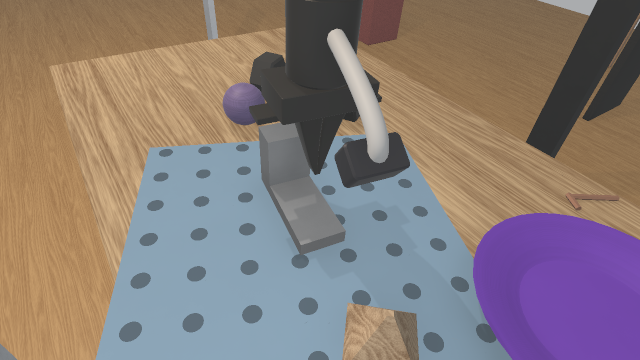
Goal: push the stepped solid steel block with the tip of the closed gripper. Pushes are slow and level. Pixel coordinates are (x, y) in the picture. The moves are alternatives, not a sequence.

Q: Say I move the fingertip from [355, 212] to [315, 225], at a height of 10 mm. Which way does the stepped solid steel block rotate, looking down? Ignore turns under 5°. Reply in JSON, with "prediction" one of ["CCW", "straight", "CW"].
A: {"prediction": "CW"}

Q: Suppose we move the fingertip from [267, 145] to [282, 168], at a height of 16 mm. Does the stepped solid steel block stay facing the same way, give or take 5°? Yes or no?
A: Yes

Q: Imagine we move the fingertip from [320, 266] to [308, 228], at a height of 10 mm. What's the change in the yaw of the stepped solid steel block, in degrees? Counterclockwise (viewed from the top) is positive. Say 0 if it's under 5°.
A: 0

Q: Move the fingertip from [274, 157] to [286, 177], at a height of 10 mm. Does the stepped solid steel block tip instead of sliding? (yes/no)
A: no

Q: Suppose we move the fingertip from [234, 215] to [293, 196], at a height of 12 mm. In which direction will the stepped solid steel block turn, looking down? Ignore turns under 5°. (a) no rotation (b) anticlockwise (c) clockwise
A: b

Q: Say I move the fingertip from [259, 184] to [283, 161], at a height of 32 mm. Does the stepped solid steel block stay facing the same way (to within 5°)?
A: No.

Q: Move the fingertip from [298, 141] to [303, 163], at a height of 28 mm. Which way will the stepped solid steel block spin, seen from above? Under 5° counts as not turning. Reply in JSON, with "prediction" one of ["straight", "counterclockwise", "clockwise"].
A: {"prediction": "clockwise"}

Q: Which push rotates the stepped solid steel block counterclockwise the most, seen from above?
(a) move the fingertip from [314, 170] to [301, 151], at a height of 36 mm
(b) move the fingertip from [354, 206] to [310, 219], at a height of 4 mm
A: (a)
